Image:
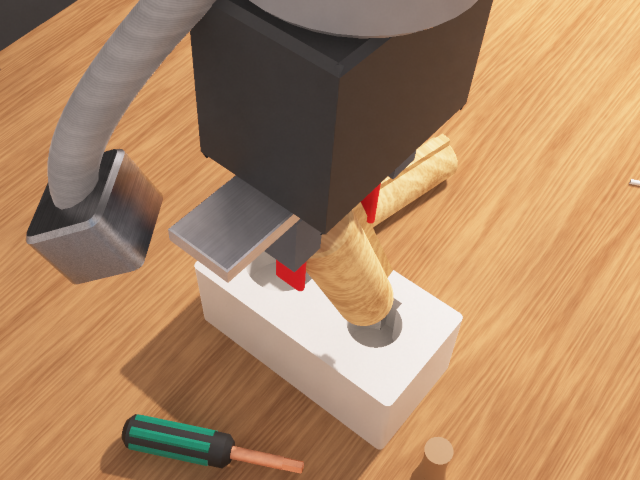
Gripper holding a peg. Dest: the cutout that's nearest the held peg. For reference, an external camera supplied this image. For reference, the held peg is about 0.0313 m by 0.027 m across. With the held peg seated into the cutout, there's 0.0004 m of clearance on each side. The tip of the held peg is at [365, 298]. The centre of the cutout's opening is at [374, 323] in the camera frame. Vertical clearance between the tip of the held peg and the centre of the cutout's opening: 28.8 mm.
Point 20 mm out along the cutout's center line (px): [377, 301]

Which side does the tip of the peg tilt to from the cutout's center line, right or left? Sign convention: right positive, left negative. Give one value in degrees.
+11.4

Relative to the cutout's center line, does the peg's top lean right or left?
Left

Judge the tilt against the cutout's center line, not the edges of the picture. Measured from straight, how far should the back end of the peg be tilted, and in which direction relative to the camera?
18.4°, away from the camera

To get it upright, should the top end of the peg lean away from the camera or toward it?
away

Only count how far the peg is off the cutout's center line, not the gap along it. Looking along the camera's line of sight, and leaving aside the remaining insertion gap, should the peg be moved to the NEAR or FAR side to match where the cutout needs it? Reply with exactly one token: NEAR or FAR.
FAR

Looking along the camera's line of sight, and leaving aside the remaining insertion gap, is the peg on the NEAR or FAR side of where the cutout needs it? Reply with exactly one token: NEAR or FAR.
NEAR
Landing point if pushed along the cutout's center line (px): [361, 329]
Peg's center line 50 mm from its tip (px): [343, 264]

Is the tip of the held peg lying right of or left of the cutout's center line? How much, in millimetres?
Left, 5.9 mm
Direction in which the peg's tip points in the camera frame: [0.23, 0.33, 0.92]
